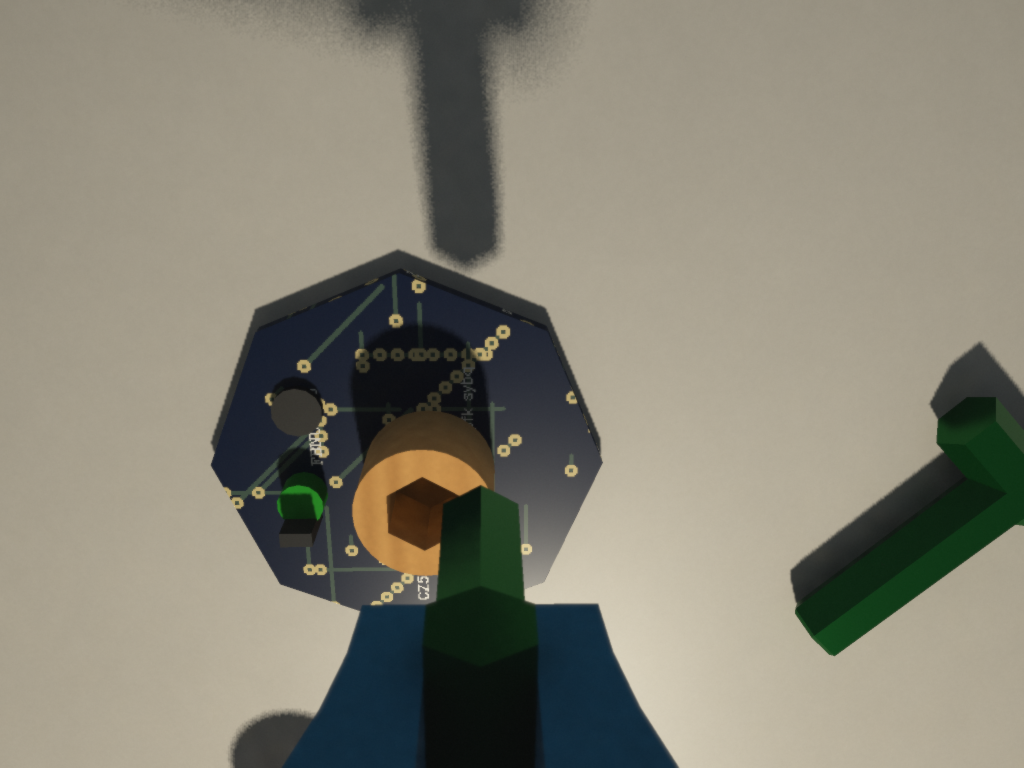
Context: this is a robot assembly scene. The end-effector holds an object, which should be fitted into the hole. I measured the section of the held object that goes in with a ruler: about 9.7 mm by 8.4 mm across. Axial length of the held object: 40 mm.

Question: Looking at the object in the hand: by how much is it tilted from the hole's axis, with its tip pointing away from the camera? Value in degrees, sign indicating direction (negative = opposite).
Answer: -2
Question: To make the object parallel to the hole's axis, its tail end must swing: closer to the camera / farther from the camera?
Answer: Closer
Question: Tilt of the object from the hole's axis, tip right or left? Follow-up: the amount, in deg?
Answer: 1° left
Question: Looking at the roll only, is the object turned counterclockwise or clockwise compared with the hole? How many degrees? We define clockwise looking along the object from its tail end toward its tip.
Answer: 1° clockwise
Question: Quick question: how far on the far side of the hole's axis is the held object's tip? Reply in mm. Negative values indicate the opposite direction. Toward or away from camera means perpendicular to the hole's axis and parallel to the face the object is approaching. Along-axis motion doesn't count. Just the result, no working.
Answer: -6.3
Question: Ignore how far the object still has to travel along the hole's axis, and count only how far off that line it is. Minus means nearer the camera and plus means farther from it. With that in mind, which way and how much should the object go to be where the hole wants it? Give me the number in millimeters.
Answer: +6.3 mm
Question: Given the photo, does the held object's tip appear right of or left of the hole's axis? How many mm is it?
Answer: 6.8 mm right
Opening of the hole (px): (423,514)
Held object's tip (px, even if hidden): (480,520)
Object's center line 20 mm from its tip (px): (480,630)
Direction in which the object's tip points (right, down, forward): [-0.03, -0.39, 0.92]
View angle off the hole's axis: 29°
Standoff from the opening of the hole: 11.6 mm
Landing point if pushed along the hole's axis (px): (482,474)
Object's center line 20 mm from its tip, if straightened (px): (477,624)
